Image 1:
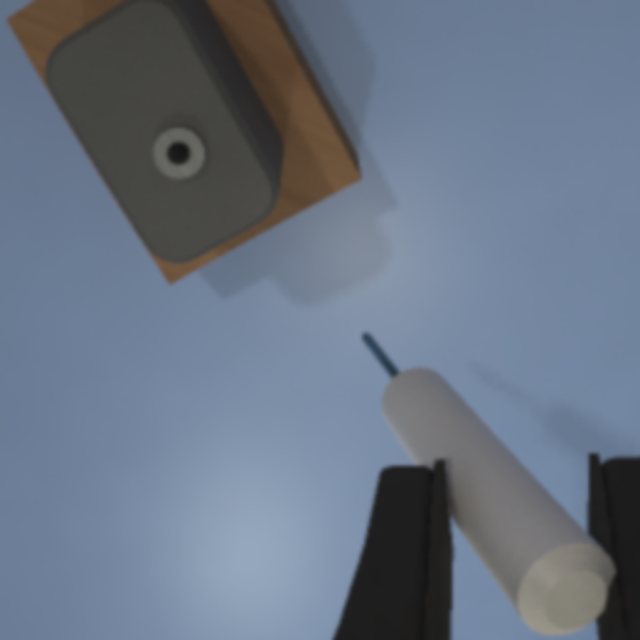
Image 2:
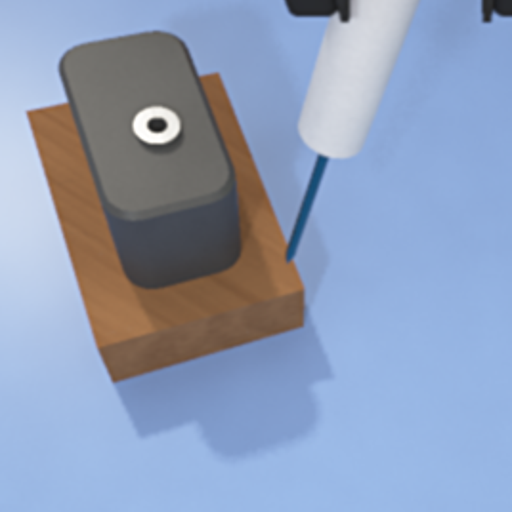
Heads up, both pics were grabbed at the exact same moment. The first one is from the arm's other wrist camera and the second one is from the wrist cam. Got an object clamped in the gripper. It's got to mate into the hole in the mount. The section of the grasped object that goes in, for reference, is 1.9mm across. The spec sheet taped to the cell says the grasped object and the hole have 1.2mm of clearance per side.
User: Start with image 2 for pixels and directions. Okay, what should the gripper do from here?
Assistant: Tilt the object's tail end 12° left and 5° closer to the camera, pivoting on its leading end. Shift the object 21 mm left and 39 mm farther from the camera. Then slide it straight in.
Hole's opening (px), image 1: (178, 153)
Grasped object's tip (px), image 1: (363, 333)
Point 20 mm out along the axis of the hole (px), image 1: (162, 187)
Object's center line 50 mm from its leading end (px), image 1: (447, 440)
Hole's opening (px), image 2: (157, 125)
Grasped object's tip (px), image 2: (287, 262)
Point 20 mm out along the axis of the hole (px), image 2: (143, 56)
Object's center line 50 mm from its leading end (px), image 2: (356, 60)
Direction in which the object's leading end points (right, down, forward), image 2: [-0.34, 0.50, 0.79]
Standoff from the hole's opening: 8 mm
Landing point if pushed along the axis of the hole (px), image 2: (287, 282)
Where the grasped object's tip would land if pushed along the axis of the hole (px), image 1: (361, 315)
